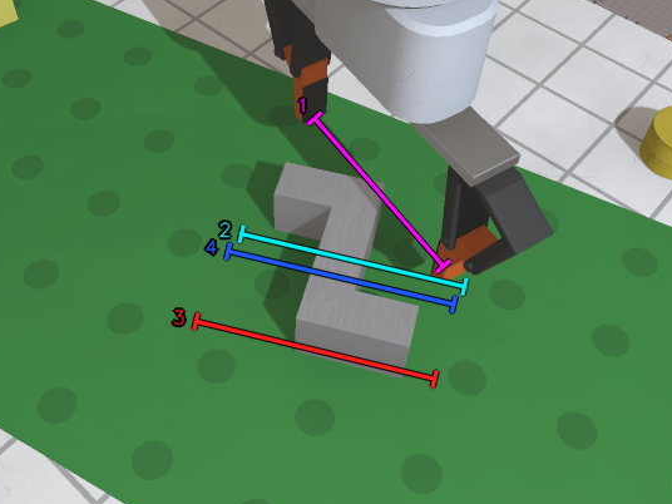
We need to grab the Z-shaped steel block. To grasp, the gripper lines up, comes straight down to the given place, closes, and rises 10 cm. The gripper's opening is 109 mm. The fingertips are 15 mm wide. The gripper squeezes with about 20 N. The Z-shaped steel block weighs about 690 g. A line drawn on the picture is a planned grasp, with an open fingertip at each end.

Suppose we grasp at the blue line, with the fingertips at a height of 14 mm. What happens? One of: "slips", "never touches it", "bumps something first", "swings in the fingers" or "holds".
holds
